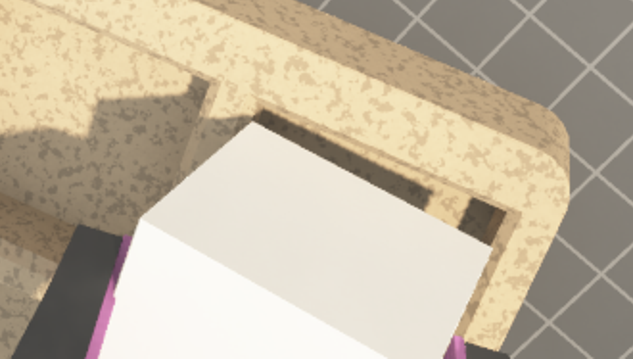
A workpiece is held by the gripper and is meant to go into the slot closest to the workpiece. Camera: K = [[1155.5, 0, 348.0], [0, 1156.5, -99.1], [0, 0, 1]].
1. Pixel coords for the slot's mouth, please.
[332, 272]
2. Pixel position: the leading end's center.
[324, 290]
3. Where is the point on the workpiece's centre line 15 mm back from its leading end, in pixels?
[283, 348]
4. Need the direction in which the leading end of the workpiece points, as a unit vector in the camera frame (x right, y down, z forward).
[0.33, -0.17, 0.93]
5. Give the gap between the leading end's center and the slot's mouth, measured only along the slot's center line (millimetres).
4.7 mm
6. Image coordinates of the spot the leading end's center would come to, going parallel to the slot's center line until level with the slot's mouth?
[331, 272]
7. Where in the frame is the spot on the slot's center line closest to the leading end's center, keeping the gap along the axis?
[325, 290]
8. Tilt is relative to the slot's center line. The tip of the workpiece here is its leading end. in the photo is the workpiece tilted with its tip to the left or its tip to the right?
right
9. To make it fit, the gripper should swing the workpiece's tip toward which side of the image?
Left
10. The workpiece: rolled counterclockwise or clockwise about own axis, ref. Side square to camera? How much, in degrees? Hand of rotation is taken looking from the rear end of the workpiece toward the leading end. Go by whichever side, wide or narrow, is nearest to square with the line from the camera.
counterclockwise, 11 degrees
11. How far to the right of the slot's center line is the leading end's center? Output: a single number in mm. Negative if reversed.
-0.1
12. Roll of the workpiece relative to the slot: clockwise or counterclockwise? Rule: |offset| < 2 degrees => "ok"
ok
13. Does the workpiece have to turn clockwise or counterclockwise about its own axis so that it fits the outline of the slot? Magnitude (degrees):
0 degrees
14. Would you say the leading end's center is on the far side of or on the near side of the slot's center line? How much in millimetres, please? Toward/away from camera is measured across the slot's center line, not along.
far side, 0.1 mm
